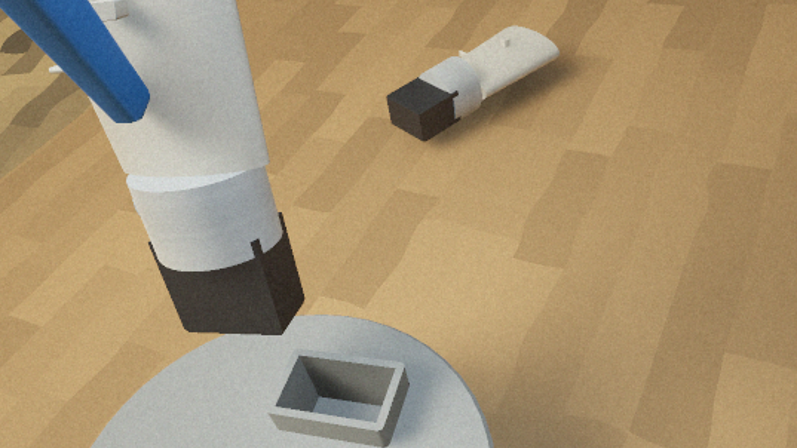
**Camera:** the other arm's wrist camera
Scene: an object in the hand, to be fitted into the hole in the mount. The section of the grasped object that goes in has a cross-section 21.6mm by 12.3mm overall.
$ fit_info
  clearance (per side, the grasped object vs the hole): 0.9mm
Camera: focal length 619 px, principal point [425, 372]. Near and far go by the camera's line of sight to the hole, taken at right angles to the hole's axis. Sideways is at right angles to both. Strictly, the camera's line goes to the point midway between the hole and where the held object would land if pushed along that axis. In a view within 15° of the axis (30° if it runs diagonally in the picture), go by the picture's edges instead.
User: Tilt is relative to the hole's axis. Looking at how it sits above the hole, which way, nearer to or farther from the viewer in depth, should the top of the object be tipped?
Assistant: Toward the viewer
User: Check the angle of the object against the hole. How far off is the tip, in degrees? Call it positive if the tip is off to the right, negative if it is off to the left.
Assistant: -8°
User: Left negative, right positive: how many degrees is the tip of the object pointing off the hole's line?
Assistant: -8°
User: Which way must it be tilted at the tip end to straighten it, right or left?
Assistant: right
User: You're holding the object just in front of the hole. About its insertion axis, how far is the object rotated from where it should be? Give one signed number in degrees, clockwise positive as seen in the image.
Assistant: -5°
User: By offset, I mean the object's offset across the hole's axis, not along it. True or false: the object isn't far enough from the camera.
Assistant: False
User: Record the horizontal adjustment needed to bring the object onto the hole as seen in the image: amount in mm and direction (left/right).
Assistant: 10.0 mm right
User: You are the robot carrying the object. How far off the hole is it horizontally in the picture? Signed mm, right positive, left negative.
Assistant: -10.0 mm
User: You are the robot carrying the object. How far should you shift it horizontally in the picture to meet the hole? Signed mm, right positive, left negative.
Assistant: +10.0 mm
